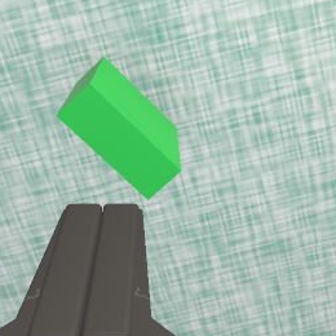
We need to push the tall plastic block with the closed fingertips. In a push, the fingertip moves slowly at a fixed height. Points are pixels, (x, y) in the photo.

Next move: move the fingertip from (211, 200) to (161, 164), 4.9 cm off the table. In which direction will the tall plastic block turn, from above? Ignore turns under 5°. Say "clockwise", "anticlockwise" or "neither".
neither
